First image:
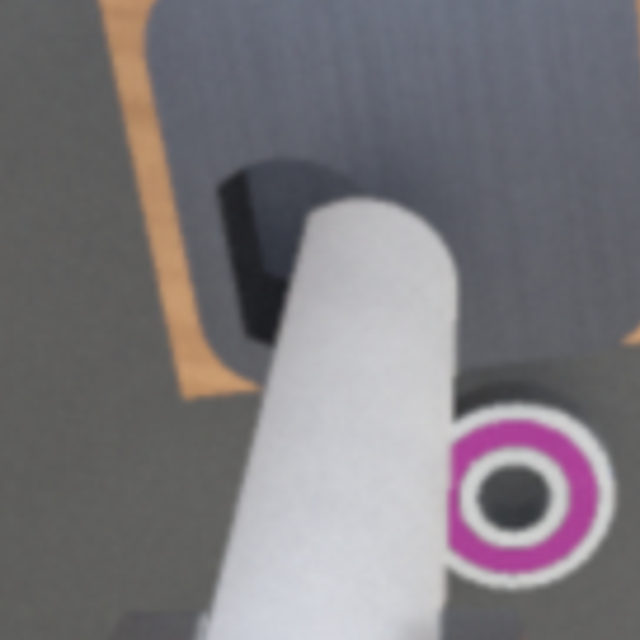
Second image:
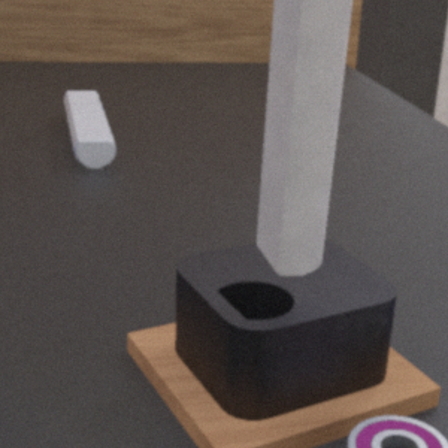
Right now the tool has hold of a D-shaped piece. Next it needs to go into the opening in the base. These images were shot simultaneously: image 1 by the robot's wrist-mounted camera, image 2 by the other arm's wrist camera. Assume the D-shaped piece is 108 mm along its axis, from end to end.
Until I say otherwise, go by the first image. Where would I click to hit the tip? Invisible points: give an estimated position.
(365, 283)
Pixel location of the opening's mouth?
(291, 255)
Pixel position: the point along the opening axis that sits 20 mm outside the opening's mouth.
(279, 301)
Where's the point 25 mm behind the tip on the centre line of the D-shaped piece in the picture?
(352, 366)
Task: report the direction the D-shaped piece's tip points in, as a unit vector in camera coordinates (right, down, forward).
[-0.07, -0.46, 0.88]
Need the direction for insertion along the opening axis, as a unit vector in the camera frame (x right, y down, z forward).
[-0.09, -0.39, 0.92]
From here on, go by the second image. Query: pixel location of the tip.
(285, 259)
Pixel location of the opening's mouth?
(253, 299)
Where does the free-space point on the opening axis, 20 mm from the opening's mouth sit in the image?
(257, 241)
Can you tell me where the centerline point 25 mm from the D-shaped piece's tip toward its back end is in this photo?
(292, 187)
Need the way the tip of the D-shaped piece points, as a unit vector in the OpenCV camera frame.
[-0.10, 0.88, 0.47]
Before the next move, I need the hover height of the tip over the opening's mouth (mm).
12.6
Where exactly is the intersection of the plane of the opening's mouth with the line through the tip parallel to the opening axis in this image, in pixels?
(283, 295)
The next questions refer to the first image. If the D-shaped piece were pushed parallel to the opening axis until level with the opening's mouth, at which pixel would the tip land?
(369, 255)
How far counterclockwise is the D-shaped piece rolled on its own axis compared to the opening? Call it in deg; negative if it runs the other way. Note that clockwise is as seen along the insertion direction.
-8
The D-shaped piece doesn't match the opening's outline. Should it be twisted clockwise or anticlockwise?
anticlockwise
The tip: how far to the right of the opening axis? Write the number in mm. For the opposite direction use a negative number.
+9.7
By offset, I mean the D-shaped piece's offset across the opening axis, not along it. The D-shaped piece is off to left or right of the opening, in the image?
Right
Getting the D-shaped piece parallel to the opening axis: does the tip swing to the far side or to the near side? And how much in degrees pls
5° to the far side
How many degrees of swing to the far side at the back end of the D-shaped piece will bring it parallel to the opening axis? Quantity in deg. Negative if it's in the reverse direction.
-5
